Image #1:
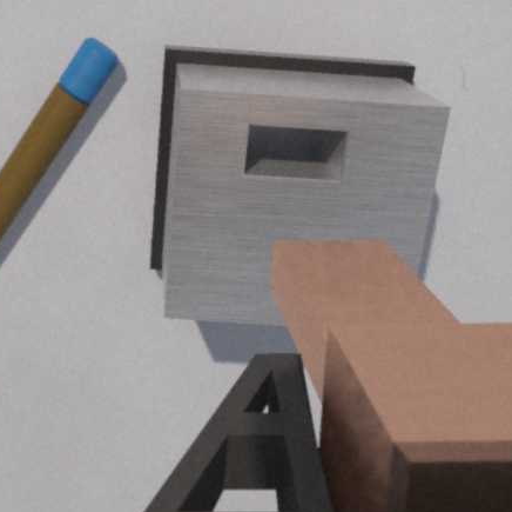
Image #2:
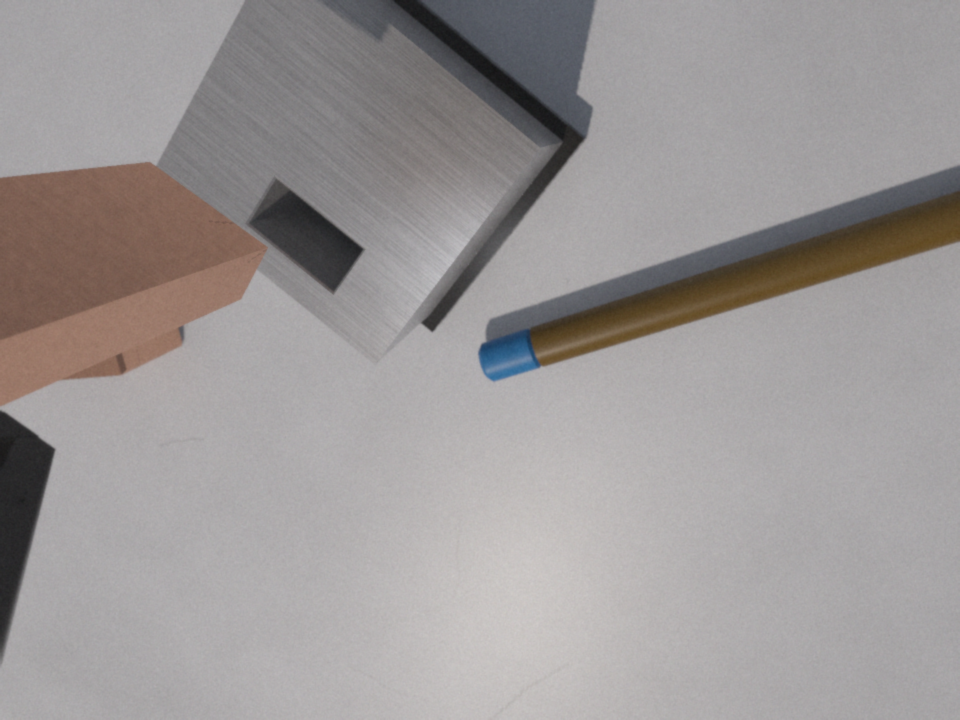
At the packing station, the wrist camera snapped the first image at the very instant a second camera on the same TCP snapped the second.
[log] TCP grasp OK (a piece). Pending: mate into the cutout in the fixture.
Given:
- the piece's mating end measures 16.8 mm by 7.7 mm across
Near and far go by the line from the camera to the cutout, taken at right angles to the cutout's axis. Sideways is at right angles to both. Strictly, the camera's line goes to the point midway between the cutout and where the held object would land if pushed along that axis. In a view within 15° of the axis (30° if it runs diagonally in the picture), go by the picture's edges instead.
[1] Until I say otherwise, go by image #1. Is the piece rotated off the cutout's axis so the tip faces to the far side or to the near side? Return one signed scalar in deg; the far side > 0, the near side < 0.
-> 1
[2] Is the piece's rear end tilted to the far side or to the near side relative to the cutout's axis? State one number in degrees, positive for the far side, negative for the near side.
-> -1
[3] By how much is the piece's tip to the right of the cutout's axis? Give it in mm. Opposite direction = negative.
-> -4.8
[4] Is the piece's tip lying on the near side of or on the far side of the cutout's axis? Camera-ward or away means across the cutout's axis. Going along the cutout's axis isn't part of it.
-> Far side
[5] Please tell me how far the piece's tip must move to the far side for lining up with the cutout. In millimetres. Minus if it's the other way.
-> -6.5
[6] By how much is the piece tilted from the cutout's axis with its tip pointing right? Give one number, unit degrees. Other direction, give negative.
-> -2
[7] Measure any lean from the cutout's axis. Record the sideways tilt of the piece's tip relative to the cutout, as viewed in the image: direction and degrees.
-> Left, 2°
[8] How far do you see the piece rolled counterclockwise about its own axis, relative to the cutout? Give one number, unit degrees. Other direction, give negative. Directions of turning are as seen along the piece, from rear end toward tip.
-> 4
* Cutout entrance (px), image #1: (295, 153)
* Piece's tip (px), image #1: (326, 264)
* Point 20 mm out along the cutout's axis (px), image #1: (312, 180)
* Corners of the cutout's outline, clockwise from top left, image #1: (249, 125), (347, 131), (340, 181), (244, 174)
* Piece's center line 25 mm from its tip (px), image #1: (367, 326)
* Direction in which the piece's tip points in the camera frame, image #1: [-0.02, -0.36, 0.93]
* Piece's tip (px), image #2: (196, 231)
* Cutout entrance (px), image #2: (304, 236)
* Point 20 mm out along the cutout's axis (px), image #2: (246, 256)
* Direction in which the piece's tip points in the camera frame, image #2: [0.24, -0.31, 0.92]
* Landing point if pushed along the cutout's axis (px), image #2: (329, 198)
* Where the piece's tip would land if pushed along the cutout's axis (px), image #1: (289, 194)
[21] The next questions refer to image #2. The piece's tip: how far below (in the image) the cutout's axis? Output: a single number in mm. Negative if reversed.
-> -4.7
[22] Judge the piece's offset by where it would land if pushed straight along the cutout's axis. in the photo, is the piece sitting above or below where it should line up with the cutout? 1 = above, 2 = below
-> 1
